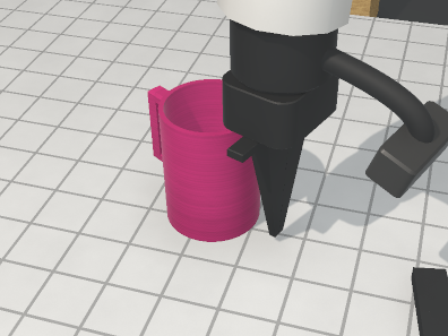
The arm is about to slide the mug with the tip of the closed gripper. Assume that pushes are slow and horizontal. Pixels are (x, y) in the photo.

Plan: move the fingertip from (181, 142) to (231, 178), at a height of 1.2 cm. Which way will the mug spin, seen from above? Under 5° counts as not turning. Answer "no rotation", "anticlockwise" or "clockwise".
clockwise
